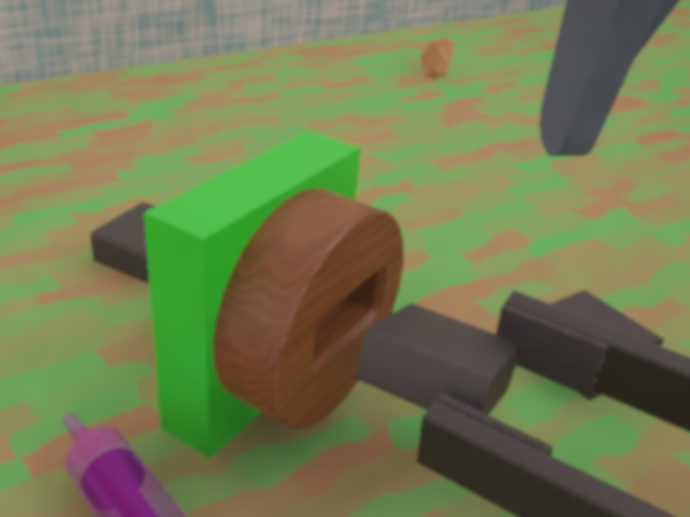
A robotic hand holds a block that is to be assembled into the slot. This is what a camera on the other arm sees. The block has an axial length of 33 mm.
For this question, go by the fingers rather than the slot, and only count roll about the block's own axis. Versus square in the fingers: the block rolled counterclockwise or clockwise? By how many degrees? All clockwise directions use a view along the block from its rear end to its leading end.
clockwise, 27 deg

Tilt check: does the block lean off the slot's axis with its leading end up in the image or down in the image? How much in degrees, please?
down, 3 deg

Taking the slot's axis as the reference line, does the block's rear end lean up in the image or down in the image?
up

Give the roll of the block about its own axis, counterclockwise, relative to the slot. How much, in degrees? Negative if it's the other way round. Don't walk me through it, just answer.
-18
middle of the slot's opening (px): [351, 317]
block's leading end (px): [384, 338]
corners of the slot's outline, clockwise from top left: [319, 324], [384, 269], [378, 311], [315, 369]
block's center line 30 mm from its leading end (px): [488, 380]
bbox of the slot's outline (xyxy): [315, 269, 384, 369]
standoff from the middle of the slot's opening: 12.6 mm
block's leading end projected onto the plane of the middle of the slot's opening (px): [347, 321]
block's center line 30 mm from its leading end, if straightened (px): [485, 384]
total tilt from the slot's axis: 4 deg
